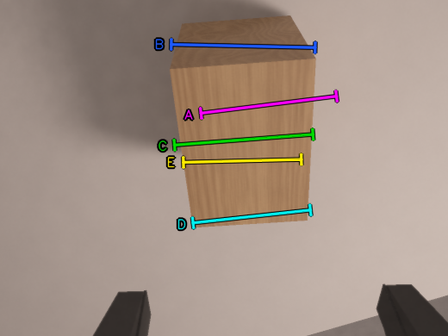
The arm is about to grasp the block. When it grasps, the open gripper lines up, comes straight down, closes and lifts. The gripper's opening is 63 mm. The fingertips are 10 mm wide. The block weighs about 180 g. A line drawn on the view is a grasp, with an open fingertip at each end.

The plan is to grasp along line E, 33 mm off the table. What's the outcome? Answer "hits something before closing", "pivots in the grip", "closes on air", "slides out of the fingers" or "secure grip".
secure grip
